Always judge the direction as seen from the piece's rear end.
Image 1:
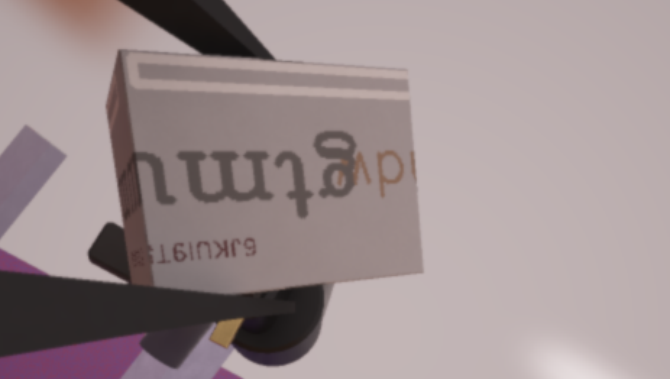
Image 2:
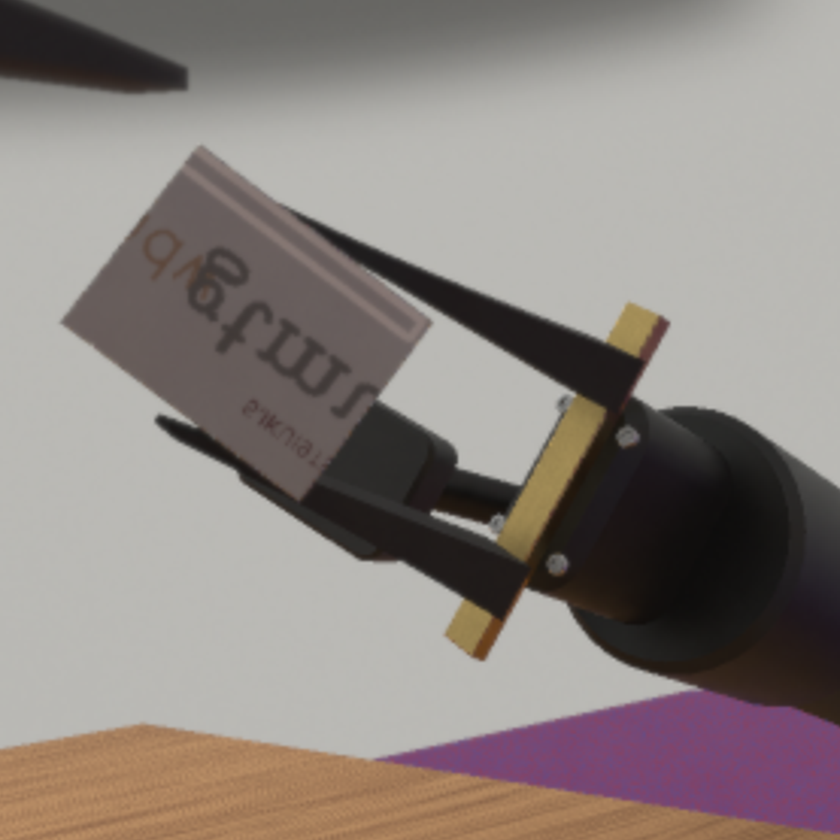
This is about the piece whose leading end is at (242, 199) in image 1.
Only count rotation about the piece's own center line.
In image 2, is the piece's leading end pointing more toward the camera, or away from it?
toward

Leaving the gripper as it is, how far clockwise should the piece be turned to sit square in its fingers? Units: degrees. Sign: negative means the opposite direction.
8.2

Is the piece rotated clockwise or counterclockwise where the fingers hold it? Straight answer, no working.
counterclockwise
